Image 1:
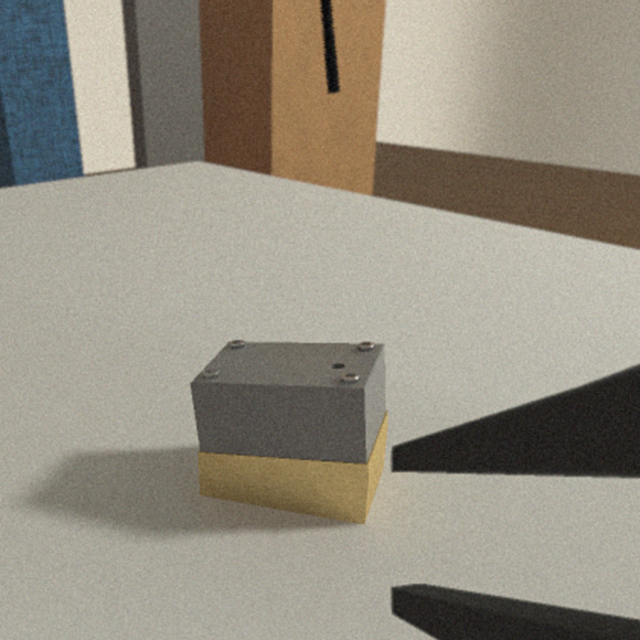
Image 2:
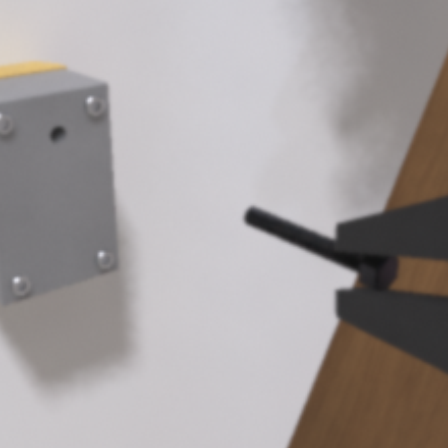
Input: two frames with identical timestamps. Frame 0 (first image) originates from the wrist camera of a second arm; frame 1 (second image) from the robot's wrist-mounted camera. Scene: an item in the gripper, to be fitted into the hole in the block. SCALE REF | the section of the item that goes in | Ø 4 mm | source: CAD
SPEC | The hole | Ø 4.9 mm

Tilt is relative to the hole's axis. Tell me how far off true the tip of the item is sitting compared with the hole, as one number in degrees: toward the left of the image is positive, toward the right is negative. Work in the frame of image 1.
-3°

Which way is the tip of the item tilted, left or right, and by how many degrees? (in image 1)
Right, 3 degrees

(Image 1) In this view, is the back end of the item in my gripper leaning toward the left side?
Yes

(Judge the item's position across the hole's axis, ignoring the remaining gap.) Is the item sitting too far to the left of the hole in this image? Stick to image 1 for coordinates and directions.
No

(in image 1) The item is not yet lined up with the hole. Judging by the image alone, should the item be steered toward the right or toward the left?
Toward the left

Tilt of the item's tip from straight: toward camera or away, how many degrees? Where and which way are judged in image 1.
Away, 5°

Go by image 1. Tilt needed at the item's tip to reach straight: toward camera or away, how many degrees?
Toward, 5°
